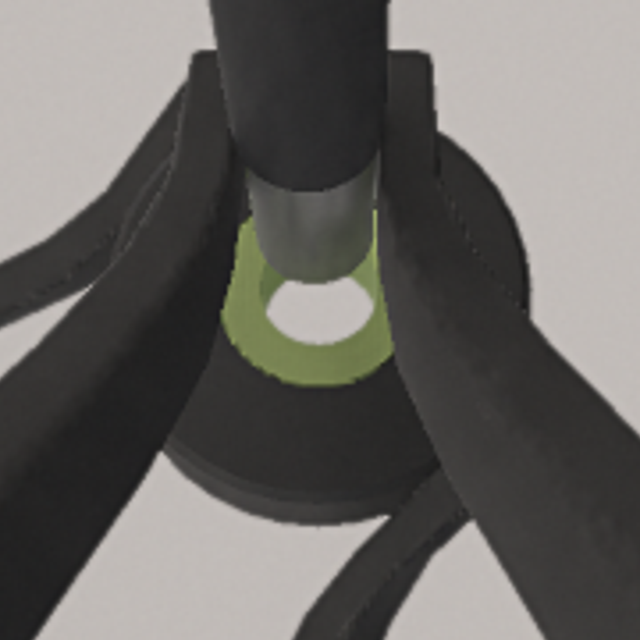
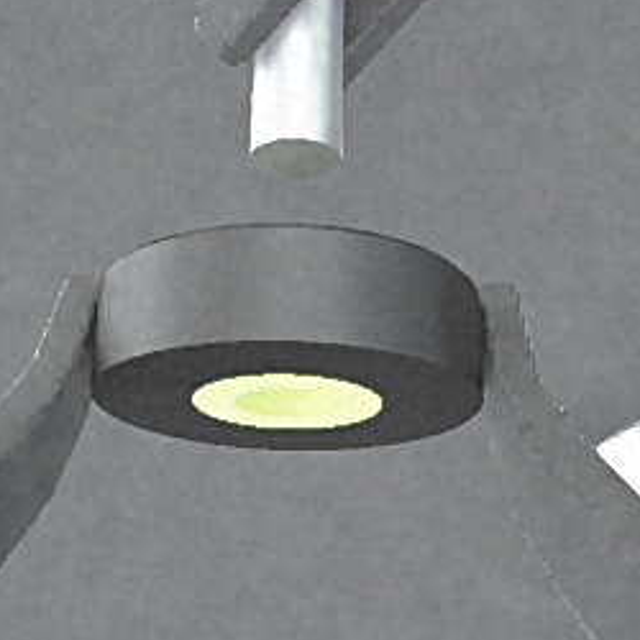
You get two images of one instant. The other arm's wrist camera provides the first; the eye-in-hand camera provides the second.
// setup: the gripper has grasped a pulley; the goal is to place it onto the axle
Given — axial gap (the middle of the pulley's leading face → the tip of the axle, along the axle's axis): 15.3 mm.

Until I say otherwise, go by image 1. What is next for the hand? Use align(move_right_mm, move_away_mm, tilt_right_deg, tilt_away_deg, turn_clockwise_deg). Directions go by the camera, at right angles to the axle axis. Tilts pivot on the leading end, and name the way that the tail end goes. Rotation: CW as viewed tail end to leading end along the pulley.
align(0.0, 0.0, 0, 0, 0)
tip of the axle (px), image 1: (315, 227)
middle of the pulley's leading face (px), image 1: (319, 286)
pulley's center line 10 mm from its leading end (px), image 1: (320, 320)
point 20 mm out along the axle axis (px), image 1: (320, 302)
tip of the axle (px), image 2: (295, 159)
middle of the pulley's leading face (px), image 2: (290, 296)
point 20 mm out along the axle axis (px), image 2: (289, 341)
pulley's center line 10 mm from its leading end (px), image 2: (287, 393)
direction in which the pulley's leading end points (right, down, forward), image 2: [0.02, -0.92, 0.38]
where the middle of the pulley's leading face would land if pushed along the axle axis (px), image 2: (295, 159)
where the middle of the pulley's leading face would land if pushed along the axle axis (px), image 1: (315, 227)
